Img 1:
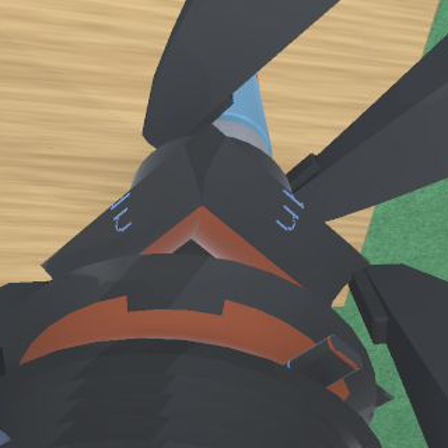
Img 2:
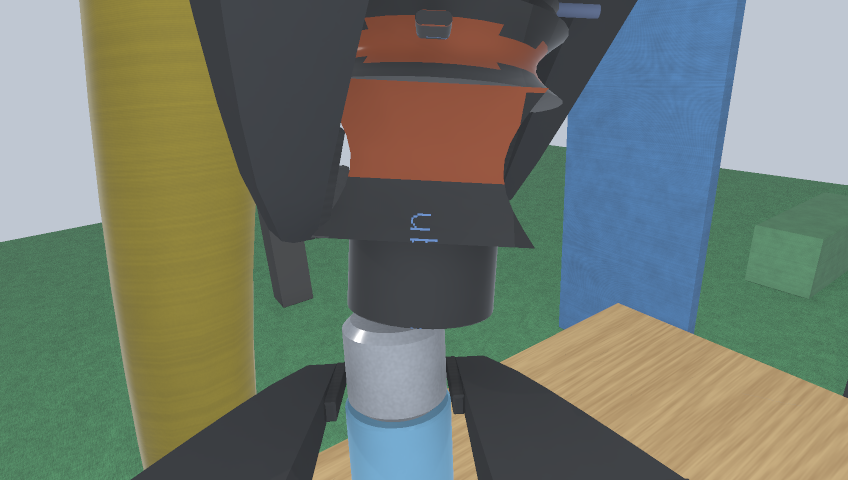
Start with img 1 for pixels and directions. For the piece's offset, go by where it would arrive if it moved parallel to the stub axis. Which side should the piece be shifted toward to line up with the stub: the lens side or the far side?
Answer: the far side
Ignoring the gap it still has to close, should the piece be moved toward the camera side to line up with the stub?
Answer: No
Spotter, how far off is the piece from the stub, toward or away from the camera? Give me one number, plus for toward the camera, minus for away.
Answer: +6.9 mm
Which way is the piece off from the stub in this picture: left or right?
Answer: left
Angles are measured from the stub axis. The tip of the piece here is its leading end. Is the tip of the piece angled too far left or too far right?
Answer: Too far right
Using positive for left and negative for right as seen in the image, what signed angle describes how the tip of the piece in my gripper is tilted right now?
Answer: -7°
